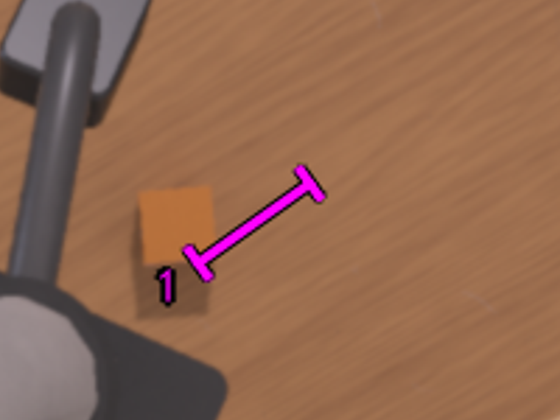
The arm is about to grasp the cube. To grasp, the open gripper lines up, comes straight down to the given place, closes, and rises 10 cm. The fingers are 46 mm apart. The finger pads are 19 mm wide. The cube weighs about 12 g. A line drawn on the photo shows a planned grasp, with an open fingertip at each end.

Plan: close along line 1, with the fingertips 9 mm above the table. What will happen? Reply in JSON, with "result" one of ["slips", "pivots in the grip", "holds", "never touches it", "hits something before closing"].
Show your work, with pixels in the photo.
Open fingertips: (198, 263) and (309, 183)
Way in: a finger hits the cube at (163, 254).
Answer: {"result": "hits something before closing"}
